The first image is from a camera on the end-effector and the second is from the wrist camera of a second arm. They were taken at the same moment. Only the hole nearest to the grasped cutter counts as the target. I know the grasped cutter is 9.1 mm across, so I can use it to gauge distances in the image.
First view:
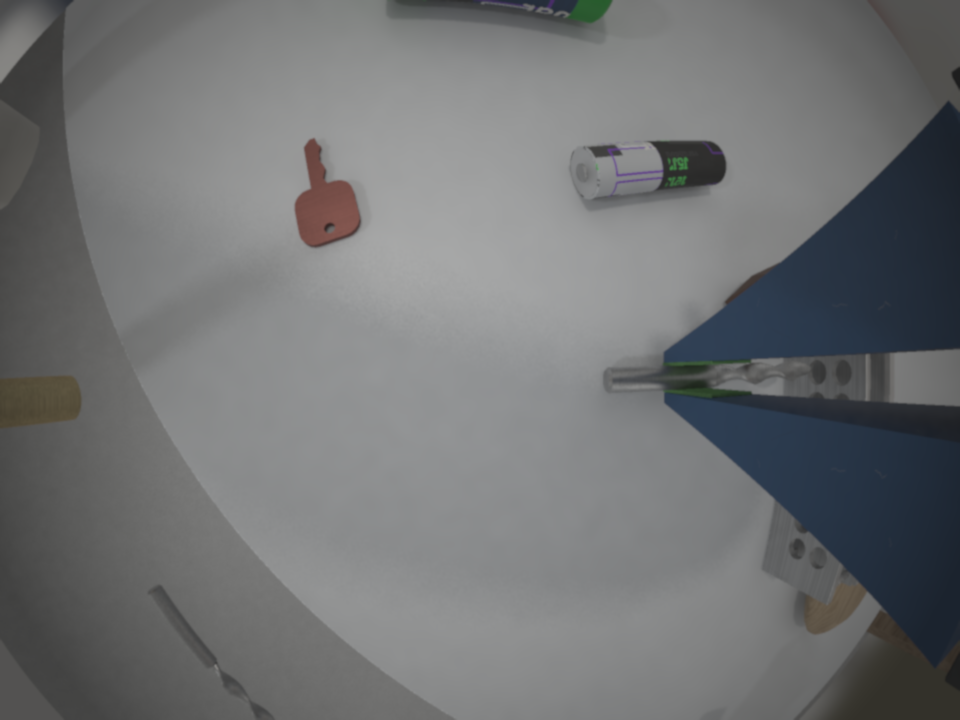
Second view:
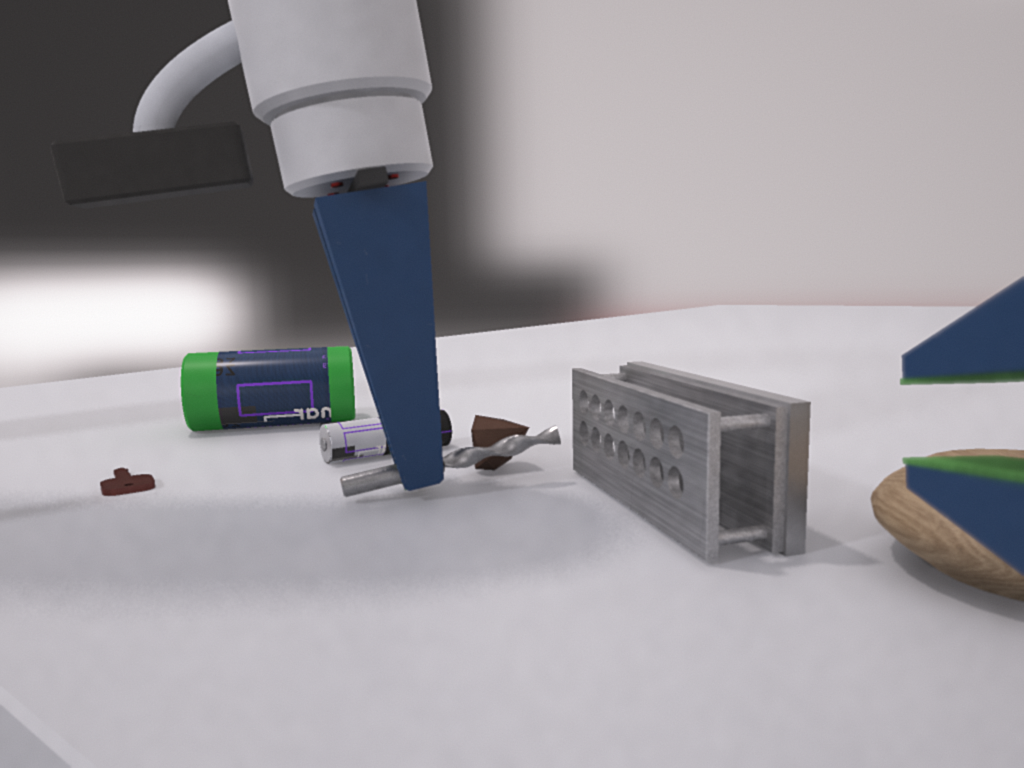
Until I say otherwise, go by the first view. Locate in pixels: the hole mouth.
(816, 372)

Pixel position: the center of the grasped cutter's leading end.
(804, 370)

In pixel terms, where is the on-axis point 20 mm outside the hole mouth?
(795, 374)

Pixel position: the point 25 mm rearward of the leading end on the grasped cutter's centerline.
(767, 372)

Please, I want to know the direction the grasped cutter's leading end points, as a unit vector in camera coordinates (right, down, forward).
[1.00, -0.02, -0.02]

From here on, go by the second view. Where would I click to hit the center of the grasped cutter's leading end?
(558, 434)

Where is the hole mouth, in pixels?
(584, 433)

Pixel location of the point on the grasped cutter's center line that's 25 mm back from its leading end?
(507, 447)

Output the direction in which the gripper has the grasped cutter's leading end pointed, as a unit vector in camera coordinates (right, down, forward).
[0.95, -0.21, 0.24]

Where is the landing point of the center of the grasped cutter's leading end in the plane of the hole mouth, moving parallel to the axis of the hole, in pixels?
(582, 432)

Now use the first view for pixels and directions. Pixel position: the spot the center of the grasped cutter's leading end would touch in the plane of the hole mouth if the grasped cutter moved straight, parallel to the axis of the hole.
(816, 369)

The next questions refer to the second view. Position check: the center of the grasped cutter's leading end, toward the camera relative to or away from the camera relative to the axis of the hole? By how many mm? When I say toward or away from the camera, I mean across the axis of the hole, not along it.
1.3 mm away

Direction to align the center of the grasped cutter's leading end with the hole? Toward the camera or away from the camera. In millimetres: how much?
1.3 mm toward

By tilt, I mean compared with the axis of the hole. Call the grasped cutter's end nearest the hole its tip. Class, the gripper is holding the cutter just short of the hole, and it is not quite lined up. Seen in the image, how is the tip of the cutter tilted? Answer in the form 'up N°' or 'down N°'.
up 8.5°

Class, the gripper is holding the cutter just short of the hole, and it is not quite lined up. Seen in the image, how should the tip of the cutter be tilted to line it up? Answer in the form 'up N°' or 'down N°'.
down 8.5°

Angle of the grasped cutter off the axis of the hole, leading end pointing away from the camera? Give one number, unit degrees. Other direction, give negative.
-2.0

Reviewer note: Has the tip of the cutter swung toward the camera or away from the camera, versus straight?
The tip has swung 2.0° toward the camera.

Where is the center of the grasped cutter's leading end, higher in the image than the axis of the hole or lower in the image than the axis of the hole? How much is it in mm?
0.3 mm higher

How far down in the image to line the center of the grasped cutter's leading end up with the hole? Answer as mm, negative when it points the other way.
0.3

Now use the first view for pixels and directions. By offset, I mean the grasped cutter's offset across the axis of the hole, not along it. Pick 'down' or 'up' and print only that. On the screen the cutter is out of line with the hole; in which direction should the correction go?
down

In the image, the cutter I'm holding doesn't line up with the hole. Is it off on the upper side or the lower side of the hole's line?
upper
